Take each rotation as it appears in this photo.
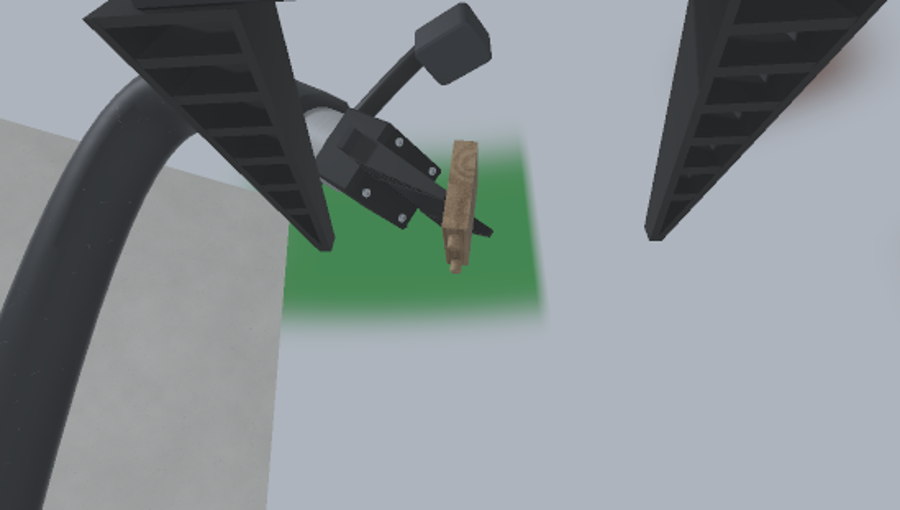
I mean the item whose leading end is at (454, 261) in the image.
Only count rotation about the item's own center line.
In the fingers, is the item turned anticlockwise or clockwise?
Clockwise
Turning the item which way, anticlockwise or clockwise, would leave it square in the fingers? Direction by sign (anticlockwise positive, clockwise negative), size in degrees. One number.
30
